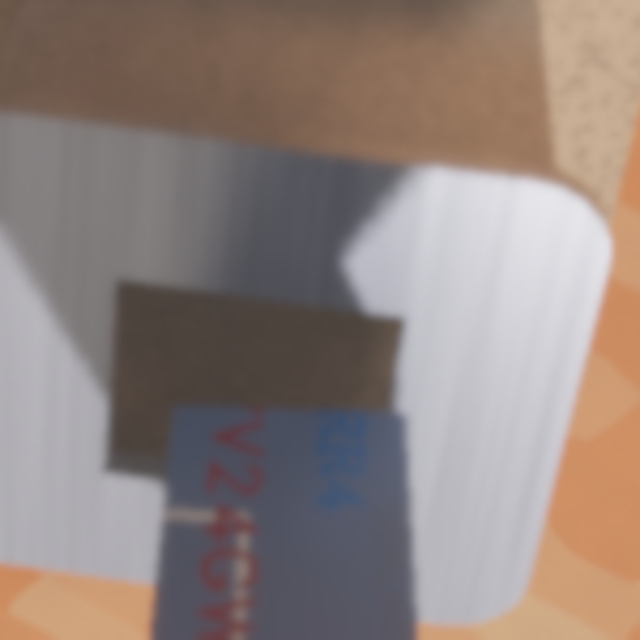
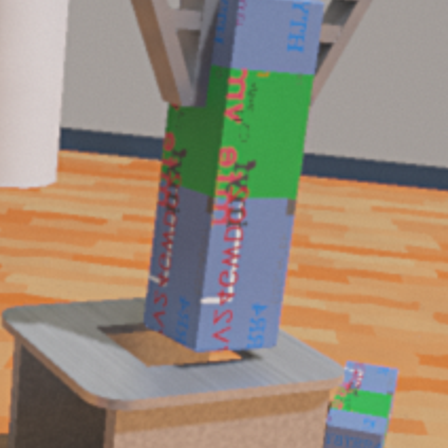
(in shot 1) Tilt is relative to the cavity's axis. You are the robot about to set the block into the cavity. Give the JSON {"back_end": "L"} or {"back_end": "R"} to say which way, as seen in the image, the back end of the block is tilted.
{"back_end": "R"}
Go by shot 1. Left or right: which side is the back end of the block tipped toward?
Right
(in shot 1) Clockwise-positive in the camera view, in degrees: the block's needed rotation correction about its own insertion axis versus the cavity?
4.3°
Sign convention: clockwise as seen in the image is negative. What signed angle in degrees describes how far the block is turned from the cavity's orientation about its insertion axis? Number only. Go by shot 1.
4.3
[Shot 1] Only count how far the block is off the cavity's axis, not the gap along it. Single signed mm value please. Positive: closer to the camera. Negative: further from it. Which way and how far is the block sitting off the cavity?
-4.9
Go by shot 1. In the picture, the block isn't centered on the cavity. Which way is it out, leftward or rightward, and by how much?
Rightward, 3.1 mm
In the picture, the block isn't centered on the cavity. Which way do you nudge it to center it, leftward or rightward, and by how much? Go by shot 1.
Leftward, 3.1 mm
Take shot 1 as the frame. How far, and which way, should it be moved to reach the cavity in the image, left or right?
3.1 mm left
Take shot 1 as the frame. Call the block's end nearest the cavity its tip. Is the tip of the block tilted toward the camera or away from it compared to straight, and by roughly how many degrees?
Away from the camera, 2.8°
